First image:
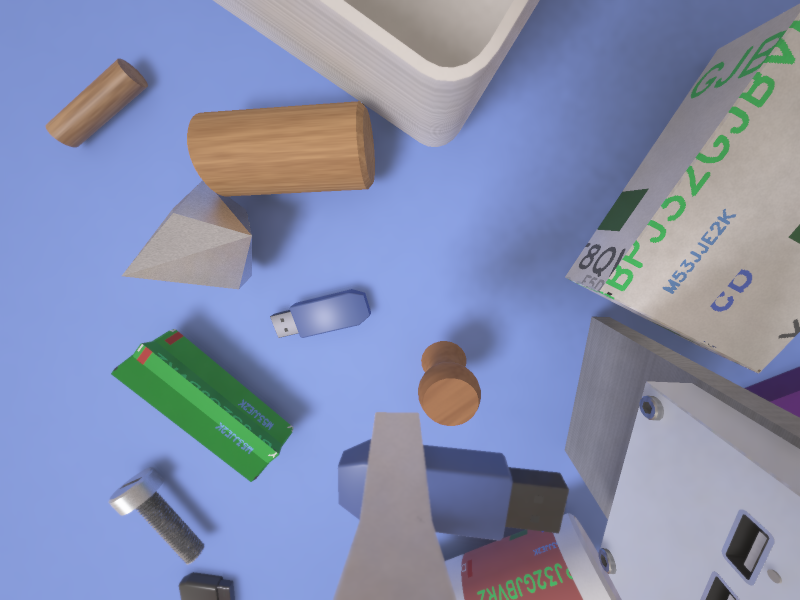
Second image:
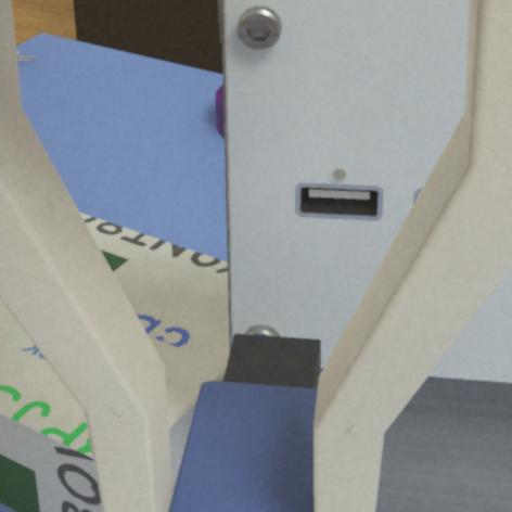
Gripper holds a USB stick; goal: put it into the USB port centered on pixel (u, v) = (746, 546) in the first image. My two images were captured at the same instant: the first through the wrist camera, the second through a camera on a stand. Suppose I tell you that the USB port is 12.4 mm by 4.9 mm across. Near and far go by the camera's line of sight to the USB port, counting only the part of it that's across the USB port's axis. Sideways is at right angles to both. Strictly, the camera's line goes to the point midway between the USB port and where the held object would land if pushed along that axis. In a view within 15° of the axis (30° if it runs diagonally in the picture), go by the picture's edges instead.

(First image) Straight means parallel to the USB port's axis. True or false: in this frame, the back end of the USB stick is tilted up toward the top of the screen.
True
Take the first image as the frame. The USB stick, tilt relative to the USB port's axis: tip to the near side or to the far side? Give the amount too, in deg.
0°
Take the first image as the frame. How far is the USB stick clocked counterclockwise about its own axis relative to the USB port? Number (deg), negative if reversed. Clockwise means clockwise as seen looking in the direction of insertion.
1
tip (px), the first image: (560, 502)
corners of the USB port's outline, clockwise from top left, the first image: (743, 512), (770, 537), (748, 581), (725, 555)
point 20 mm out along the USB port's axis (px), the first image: (646, 539)
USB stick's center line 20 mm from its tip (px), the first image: (466, 491)
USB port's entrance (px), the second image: (338, 201)
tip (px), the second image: (277, 347)
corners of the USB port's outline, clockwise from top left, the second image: (300, 186), (378, 190), (377, 216), (300, 212)
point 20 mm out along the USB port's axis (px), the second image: (331, 268)
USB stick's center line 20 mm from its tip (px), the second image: (259, 447)
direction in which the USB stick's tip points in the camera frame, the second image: [0.25, -0.53, 0.81]
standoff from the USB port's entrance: 38 mm
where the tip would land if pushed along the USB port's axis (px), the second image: (299, 209)
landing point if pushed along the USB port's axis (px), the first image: (746, 515)
